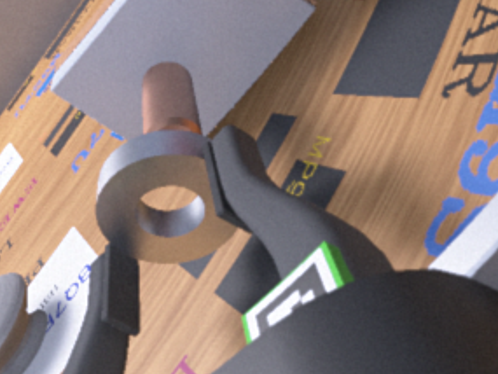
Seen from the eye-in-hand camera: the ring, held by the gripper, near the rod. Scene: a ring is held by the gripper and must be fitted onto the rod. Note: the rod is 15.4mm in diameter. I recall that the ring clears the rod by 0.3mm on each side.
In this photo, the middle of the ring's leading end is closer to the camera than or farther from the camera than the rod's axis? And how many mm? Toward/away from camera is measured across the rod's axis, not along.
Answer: 5.2 mm farther

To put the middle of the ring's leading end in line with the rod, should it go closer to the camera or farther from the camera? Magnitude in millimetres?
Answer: 5.2 mm closer

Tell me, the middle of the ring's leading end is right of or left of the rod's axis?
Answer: Left

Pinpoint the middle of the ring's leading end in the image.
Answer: (168, 185)

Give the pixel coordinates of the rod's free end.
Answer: (173, 145)

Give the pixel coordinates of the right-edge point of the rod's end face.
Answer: (197, 142)

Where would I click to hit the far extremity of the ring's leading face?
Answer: (173, 236)

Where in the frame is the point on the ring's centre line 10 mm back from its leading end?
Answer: (169, 210)

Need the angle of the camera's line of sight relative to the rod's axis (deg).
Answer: 31

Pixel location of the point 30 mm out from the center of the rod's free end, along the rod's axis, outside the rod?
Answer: (181, 212)

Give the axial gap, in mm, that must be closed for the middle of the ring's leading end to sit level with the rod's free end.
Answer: 11.3 mm

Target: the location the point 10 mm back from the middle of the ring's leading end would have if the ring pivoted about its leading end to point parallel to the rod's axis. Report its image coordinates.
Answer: (170, 209)

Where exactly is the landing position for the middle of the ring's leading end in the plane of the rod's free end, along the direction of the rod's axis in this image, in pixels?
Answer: (166, 162)
